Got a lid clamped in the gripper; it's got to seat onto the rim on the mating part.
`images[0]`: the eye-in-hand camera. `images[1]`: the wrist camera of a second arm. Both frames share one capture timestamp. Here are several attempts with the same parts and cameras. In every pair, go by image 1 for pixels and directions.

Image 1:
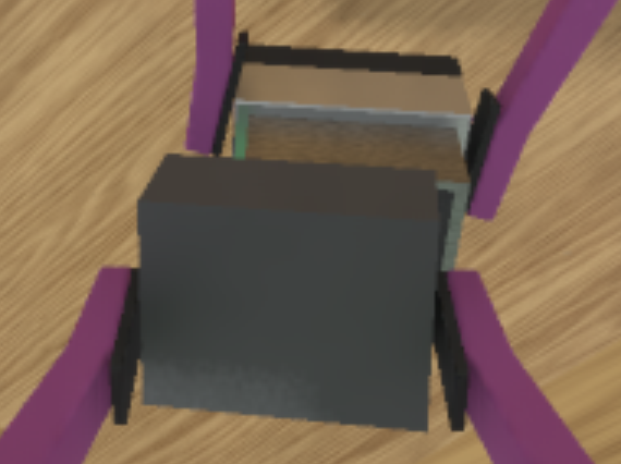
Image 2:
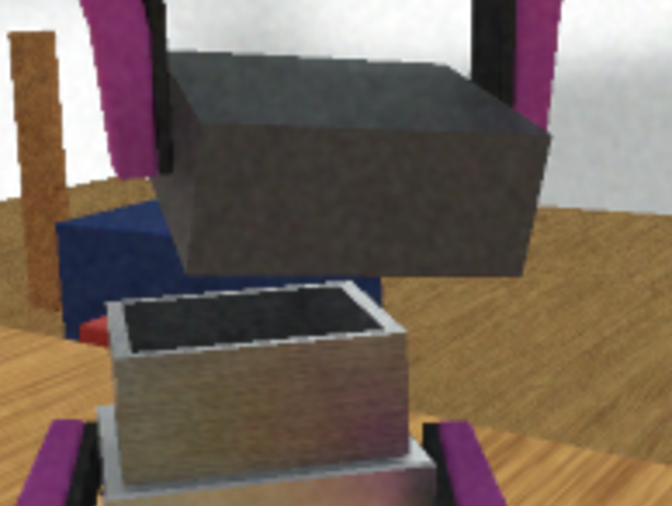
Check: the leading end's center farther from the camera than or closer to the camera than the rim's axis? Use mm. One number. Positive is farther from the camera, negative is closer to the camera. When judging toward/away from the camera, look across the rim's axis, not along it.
-10.8

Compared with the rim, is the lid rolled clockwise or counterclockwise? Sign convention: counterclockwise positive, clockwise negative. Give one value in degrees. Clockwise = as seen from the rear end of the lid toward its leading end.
4

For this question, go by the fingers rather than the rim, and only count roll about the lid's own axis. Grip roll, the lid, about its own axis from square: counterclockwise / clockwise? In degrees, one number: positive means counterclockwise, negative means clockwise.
-1
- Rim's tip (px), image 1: (349, 243)
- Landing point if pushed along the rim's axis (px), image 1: (296, 204)

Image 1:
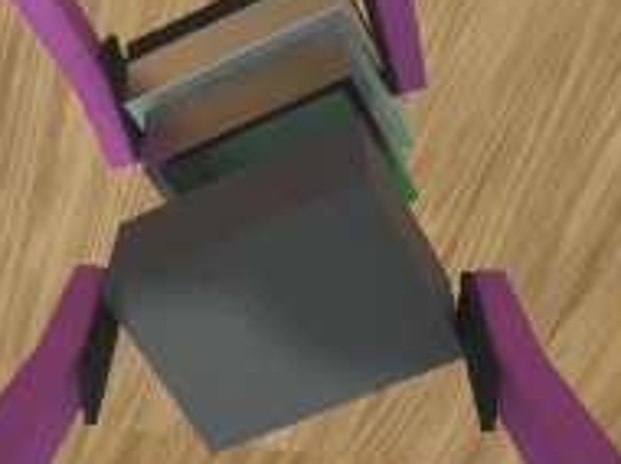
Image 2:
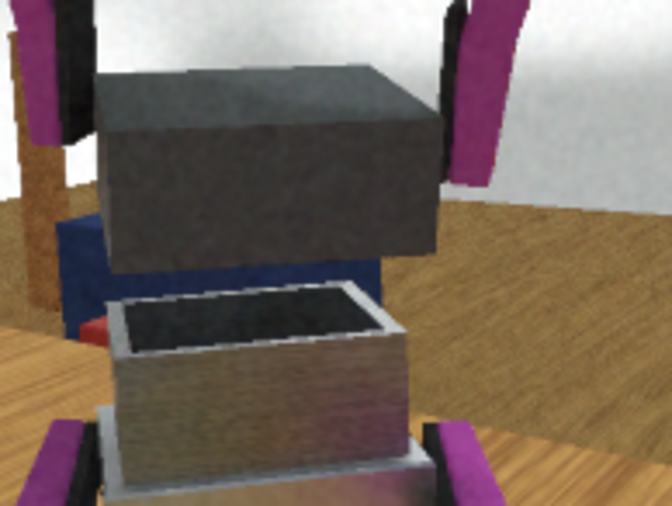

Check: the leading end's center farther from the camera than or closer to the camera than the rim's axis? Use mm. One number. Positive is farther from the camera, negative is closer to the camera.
3.7

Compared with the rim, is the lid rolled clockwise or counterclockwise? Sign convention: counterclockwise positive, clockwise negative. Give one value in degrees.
1

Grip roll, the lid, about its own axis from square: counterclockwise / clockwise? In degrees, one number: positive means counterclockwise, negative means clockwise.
27
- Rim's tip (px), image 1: (283, 184)
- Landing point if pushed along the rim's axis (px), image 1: (278, 199)

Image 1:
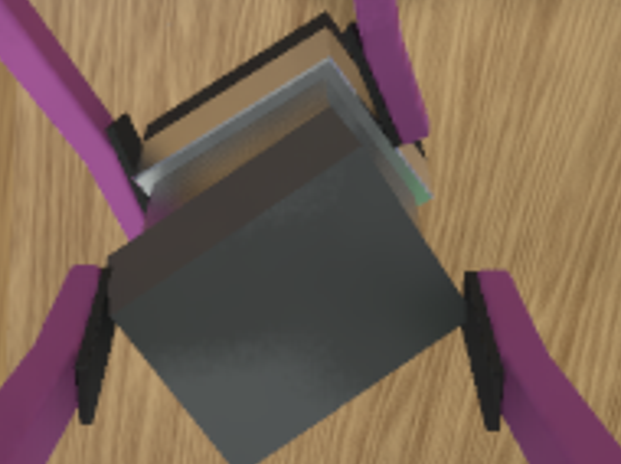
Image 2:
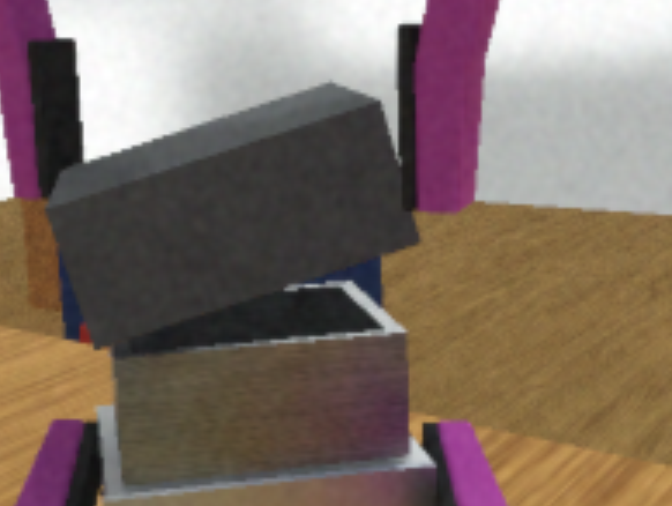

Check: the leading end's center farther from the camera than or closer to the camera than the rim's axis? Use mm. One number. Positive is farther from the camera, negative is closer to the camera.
-2.6

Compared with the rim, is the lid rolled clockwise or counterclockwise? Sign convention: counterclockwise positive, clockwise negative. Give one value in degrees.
-3

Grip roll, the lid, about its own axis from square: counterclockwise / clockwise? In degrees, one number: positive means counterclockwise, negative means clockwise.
32
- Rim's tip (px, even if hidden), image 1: (282, 242)
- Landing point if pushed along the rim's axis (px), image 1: (274, 231)

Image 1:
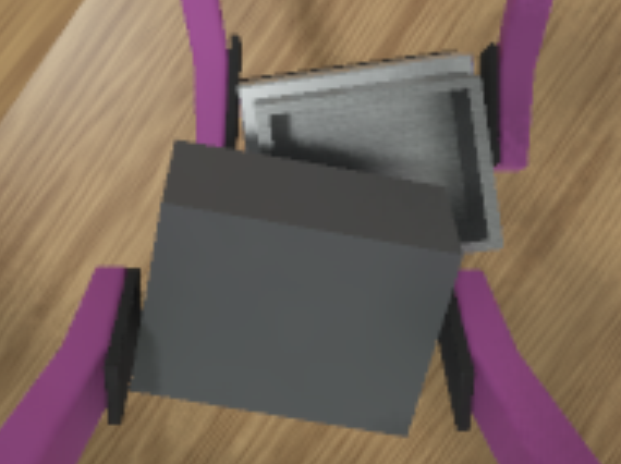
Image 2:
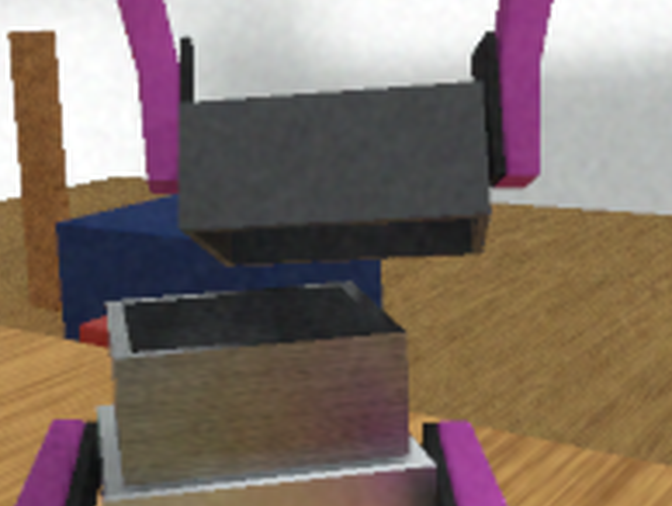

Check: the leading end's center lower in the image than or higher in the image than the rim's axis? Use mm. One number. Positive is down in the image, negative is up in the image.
13.0

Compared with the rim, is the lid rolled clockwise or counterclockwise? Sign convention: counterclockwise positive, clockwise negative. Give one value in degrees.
-18

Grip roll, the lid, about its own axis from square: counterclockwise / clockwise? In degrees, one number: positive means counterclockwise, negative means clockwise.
-11
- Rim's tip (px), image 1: (378, 177)
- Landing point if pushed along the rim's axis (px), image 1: (288, 241)

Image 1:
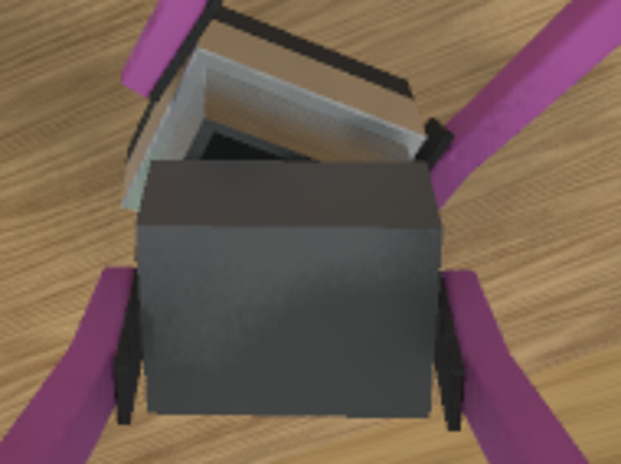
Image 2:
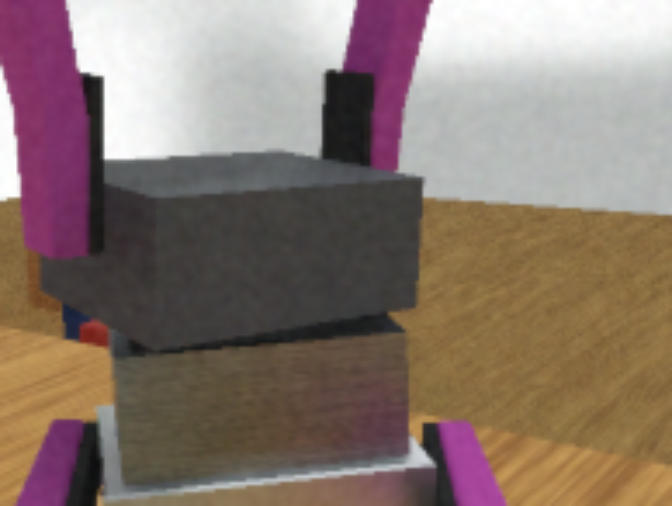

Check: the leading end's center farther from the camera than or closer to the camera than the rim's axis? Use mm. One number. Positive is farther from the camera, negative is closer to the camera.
3.1

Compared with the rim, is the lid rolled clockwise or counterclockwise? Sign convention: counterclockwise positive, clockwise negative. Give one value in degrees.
25

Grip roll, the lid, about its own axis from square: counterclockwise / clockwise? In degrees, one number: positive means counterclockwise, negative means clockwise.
0
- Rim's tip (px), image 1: (277, 231)
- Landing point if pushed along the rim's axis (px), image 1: (287, 243)
